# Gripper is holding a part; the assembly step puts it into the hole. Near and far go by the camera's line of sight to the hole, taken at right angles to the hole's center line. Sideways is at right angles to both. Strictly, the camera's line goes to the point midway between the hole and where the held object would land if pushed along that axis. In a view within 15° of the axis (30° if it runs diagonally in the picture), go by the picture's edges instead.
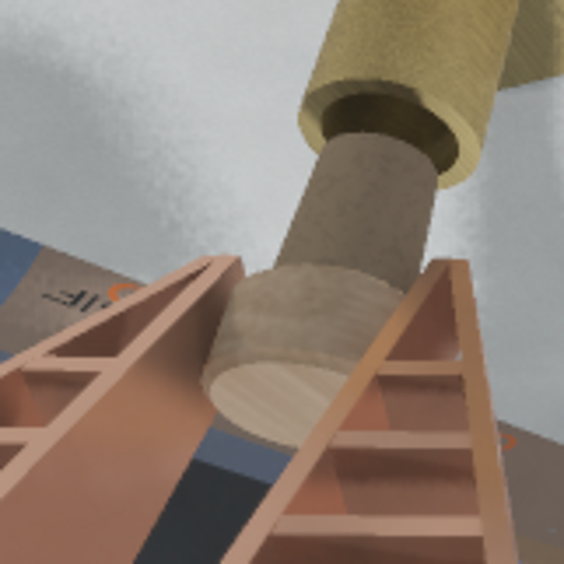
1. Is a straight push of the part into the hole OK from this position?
Yes. It's lined up and straight, so push it straight in.
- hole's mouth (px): (390, 138)
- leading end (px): (379, 169)
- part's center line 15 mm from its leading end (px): (345, 283)
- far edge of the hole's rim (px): (379, 175)
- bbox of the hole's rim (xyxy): [320, 93, 459, 180]
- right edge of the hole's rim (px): (457, 158)
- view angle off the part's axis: 53°
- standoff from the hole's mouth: 4 mm
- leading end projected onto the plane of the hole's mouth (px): (388, 139)
